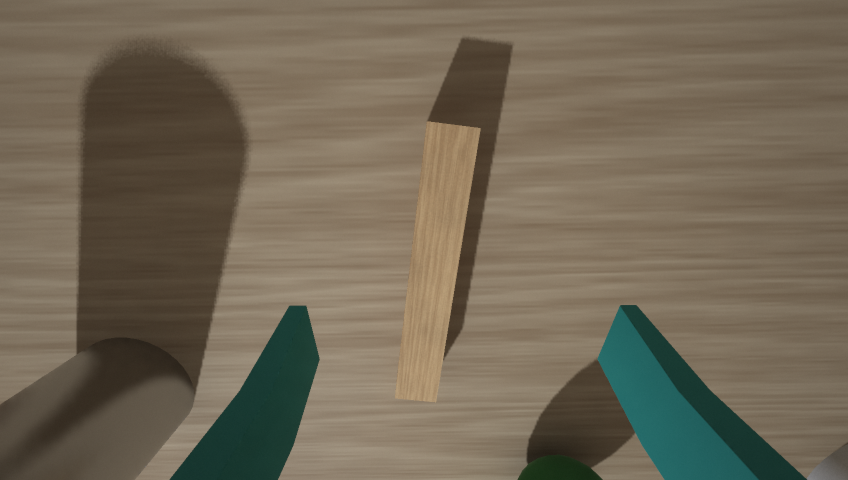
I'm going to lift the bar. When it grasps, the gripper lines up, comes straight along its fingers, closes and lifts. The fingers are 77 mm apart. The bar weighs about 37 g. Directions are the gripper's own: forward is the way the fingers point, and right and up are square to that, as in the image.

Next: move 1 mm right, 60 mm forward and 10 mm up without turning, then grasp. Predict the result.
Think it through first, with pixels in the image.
Open fingertips: (351, 198) and (548, 198)
Their height above the table: 32 mm
Way in: clear.
Between the pads: nothing. They close 8 mm short of it.
Answer: The fingers miss it, and close on air.

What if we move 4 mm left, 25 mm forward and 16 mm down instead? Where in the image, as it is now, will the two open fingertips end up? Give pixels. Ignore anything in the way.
(328, 310) and (549, 310)

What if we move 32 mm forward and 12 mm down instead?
(343, 287) and (557, 287)

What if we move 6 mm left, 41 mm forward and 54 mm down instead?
(344, 347) and (516, 347)
